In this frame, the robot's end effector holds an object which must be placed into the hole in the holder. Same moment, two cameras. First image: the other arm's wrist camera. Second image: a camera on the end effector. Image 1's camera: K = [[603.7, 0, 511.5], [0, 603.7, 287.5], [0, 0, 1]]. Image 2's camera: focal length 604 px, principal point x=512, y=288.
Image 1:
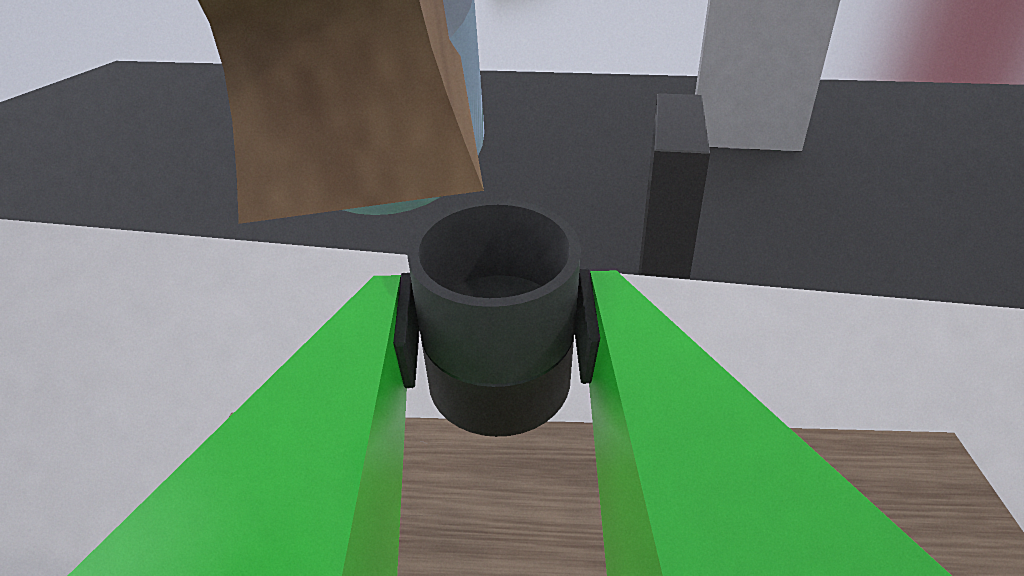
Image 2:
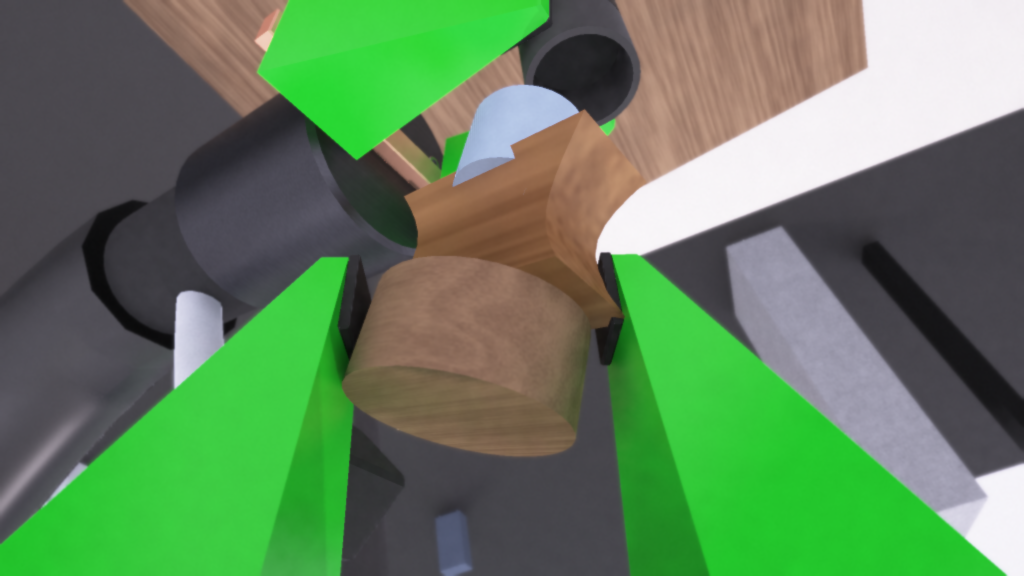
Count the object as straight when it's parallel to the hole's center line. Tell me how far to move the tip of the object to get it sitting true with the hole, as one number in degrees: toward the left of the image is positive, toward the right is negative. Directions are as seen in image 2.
17.8°
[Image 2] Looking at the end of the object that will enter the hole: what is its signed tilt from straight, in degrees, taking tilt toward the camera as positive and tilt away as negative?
5.5°
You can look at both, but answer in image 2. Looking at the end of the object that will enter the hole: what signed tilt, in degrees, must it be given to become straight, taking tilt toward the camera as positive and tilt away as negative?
-5.5°
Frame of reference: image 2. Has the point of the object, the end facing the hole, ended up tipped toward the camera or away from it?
Toward the camera
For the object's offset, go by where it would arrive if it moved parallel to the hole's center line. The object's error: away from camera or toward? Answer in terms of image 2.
Toward the camera.
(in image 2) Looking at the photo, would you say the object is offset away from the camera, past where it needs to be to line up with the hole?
No
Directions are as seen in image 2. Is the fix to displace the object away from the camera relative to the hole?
Yes
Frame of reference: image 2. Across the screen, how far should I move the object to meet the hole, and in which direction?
13.7 mm to the right
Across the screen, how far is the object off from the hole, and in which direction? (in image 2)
13.7 mm to the left
